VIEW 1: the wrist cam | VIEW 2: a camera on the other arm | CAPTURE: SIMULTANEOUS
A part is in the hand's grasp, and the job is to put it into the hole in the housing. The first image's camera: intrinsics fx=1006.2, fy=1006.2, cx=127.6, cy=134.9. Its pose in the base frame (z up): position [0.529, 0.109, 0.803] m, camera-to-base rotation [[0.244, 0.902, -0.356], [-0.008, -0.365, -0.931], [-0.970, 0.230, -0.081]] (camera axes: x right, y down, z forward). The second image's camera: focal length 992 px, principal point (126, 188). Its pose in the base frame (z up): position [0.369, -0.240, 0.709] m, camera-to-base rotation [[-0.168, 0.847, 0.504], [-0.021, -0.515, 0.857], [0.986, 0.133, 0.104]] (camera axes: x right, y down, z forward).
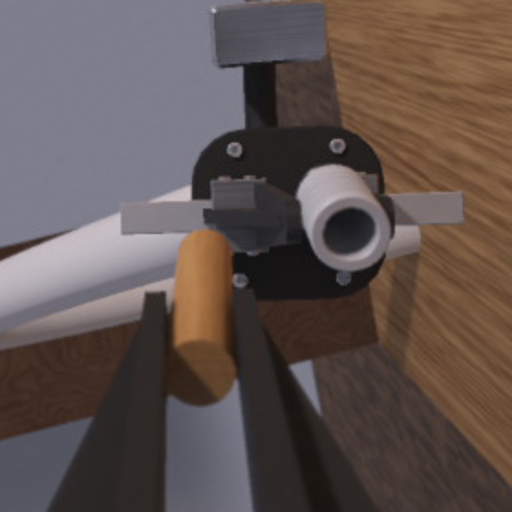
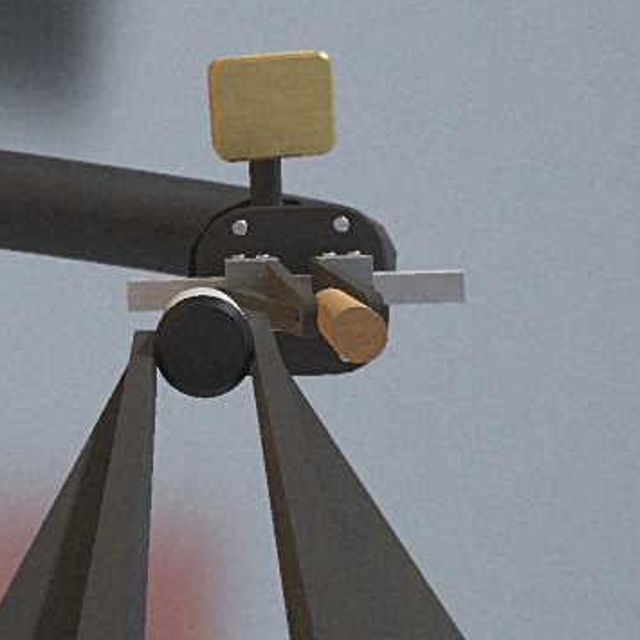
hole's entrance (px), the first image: (350, 234)
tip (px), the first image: (204, 254)
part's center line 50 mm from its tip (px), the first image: (199, 359)
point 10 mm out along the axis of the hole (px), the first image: (359, 250)
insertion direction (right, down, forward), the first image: [0.05, -0.22, 0.97]
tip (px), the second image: (359, 334)
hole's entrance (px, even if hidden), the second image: (202, 331)
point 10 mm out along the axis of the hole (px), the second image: (201, 326)
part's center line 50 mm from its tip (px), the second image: (333, 312)
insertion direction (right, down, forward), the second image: [-0.07, -0.05, -1.00]
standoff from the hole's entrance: 4.6 mm
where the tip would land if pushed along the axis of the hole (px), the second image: (363, 337)
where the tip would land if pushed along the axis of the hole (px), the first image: (203, 247)
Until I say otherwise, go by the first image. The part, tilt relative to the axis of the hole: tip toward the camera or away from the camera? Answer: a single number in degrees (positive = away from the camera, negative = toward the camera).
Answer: 1
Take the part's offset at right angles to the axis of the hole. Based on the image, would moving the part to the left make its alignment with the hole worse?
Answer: Yes
